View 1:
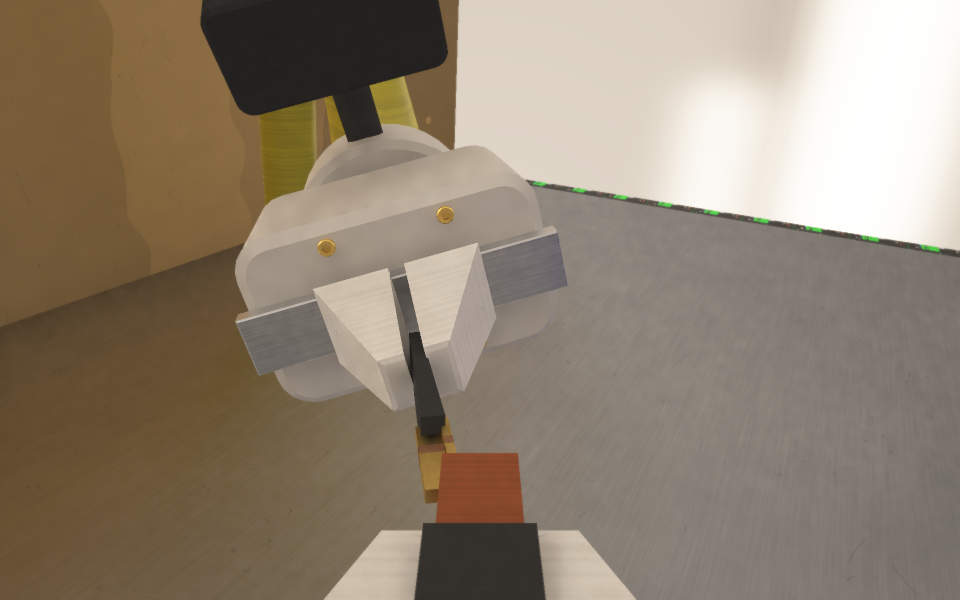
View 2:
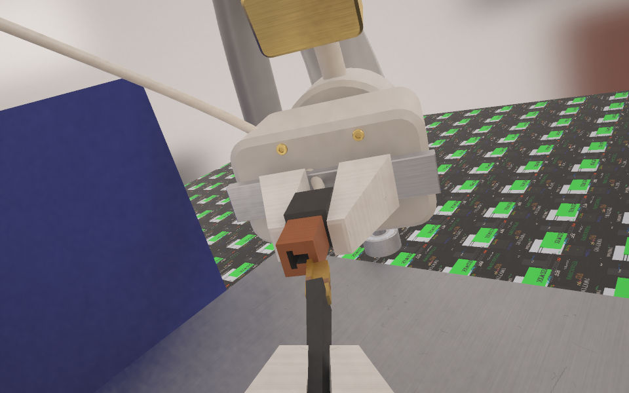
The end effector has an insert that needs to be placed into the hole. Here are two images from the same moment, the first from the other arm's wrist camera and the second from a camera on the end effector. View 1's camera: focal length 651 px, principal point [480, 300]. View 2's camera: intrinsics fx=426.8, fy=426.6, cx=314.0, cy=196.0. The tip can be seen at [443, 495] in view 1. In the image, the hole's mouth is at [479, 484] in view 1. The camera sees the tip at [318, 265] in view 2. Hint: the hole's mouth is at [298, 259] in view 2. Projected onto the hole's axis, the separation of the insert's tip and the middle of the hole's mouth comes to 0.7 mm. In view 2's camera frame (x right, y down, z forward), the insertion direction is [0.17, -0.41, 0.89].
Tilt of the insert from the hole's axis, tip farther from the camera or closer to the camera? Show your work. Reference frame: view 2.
Tip at [318, 265]
30 mm back along its center line: [319, 331]
If it were straight, that would be at [298, 334]
The difference has a component of 8.7 px closer to the camera
At about 3.12 px/mm, that's 8.7 / 3.12 = 2.8 mm
Its back end leans asin(2.8 / 30) = 5° that way, so its tip points farther from the camera
Answer: farther

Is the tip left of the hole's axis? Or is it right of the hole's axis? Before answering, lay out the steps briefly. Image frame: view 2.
Tip at [318, 265], hole at [298, 259]
Gap along the axis ≈ 0.7 mm
Pushed straight in, it lands at [319, 264]
Its miss has a component of 21.0 px right
Scale that way ≈ 3.25 px/mm
Offset = 21.0 / 3.25 = 6.5 mm
Answer: right

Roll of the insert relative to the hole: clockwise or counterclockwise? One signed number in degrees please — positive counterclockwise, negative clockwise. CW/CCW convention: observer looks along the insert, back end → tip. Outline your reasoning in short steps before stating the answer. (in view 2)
Across its tip, its midline runs from [309, 267] to [328, 263]
Matched to the hole, that would run from [309, 267] to [328, 263]
So it's rolled about 0°
Answer: 0

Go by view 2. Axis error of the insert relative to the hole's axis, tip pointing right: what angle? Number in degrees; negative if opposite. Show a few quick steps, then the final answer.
Tip at [318, 265]
30 mm back along its center line: [319, 331]
If it were straight, that would be at [298, 334]
The difference has a component of 18.2 px right
At about 4.14 px/mm, that's 18.2 / 4.14 = 4.4 mm
Its back end leans asin(4.4 / 30) = 8° that way, so its tip points left
Answer: -8
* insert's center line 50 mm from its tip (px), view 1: [417, 357]
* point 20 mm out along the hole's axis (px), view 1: [479, 417]
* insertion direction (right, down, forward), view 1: [0.00, 0.37, -0.93]
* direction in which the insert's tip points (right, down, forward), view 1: [0.17, 0.37, -0.91]
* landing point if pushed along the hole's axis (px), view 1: [443, 497]

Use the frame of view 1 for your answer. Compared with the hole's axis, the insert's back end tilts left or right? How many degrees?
left, 10°

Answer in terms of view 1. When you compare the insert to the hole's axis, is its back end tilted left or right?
left
